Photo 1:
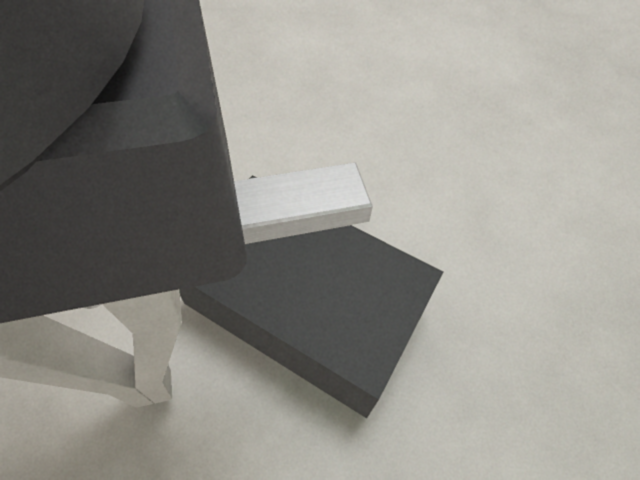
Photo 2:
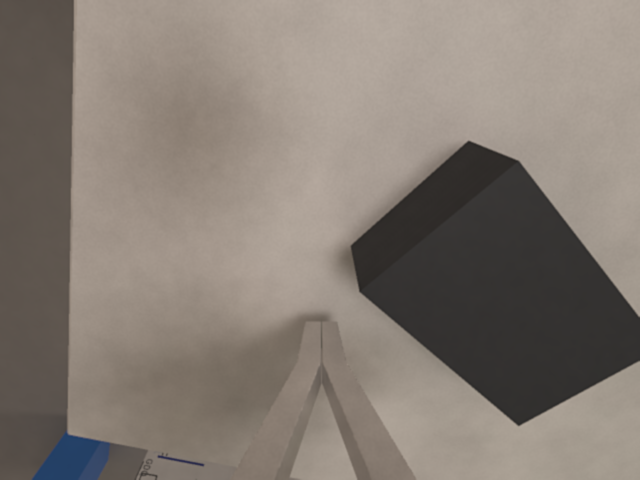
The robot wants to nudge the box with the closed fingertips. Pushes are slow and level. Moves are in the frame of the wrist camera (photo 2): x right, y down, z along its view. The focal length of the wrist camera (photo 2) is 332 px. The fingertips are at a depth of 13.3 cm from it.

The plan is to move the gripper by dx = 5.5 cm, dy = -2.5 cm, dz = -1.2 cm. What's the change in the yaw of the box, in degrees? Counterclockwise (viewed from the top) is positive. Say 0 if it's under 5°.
-16
